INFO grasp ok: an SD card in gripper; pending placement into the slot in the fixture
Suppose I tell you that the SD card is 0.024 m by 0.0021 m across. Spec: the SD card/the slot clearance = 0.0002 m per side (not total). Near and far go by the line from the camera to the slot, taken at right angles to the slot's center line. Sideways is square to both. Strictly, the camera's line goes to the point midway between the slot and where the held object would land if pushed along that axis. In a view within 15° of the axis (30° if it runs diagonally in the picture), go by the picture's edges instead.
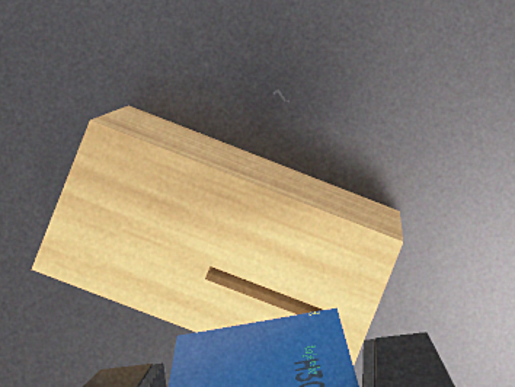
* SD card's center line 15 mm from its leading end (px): [261, 376]
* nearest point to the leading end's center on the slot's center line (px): [250, 352]
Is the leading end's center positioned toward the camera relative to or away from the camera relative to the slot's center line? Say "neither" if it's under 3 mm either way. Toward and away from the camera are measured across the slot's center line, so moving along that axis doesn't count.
toward
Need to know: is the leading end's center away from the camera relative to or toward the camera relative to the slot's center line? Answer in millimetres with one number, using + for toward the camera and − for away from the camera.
4.1
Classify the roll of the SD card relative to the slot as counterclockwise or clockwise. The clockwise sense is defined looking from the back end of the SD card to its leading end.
counterclockwise
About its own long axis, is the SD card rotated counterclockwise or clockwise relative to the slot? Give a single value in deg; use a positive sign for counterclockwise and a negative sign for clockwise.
28
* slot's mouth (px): [270, 296]
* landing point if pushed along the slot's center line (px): [278, 275]
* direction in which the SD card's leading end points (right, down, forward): [-0.19, -0.09, 0.98]
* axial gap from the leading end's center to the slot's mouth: 24.0 mm
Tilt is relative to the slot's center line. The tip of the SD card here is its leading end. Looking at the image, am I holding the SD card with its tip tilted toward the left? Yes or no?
Yes
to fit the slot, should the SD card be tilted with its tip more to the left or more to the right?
right
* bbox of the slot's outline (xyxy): [204, 266, 336, 327]
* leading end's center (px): [259, 327]
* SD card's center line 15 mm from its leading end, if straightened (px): [242, 371]
